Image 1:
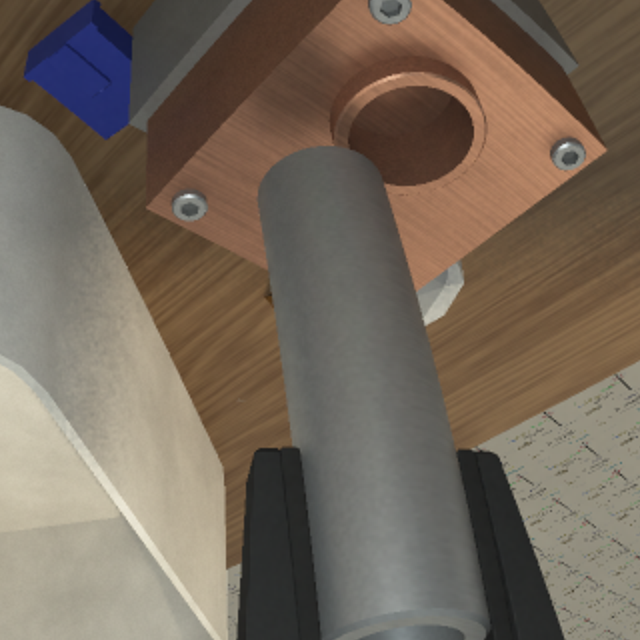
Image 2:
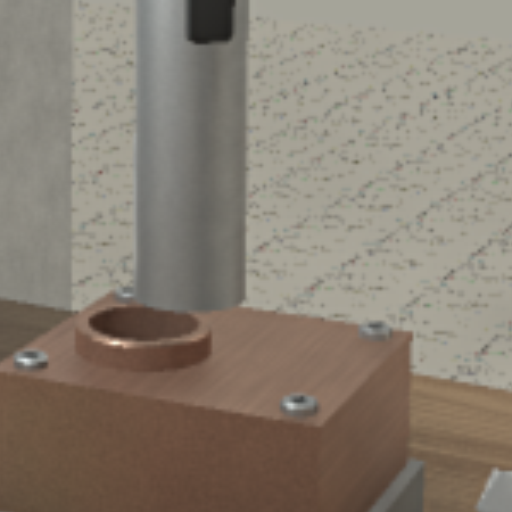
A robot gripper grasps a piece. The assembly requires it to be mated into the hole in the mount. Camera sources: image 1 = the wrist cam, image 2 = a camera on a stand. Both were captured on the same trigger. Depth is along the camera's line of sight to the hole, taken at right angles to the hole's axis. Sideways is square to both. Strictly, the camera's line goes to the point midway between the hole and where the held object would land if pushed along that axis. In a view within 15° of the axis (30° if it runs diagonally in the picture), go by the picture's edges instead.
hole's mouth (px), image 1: [411, 138]
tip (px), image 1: [321, 195]
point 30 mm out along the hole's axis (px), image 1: [451, 274]
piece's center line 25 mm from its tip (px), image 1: [348, 319]
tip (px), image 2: [189, 297]
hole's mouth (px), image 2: [143, 322]
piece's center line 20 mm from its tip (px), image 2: [190, 184]
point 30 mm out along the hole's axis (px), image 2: [145, 163]
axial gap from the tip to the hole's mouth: 9 mm
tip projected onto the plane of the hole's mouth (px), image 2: [188, 348]
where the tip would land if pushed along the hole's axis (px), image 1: [314, 157]

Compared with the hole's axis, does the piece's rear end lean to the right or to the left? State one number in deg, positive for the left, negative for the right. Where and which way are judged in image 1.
-2

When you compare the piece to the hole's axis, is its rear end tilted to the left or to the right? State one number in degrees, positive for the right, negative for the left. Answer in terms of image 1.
+2
